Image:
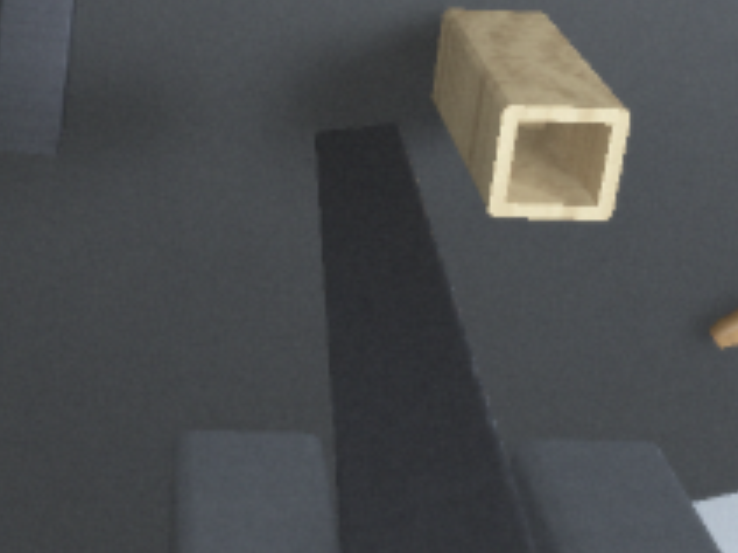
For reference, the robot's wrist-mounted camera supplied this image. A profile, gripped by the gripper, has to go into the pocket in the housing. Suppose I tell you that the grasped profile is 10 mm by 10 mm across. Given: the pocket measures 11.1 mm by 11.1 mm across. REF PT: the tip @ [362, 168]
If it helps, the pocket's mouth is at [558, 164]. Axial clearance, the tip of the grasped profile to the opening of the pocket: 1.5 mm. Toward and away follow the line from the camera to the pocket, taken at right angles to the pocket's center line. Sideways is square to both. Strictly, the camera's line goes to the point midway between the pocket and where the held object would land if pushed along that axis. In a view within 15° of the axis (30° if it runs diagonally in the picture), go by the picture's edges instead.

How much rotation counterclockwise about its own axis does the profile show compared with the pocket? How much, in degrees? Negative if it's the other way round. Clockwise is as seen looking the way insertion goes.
+11

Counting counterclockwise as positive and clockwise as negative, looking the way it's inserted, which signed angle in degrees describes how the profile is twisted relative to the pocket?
11°

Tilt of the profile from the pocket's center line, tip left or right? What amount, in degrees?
1 deg right

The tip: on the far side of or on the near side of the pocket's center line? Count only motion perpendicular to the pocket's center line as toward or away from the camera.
Near side

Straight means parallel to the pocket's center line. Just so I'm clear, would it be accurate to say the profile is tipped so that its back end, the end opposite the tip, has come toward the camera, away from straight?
Yes

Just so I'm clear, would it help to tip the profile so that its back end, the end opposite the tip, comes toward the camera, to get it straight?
No
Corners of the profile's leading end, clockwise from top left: [313, 132], [400, 122], [411, 205], [325, 213]
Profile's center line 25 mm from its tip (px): [378, 258]
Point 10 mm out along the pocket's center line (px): [588, 210]
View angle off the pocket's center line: 35 deg
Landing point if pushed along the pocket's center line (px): [360, 162]
